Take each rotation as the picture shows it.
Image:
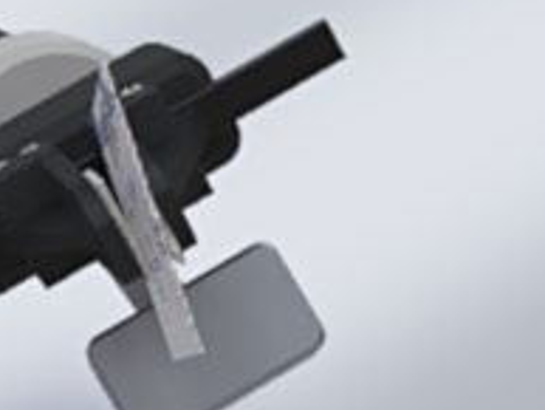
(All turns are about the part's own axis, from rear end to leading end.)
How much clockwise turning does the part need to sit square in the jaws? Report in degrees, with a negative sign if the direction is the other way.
-12
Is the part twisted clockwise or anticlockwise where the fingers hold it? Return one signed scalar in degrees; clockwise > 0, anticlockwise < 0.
12
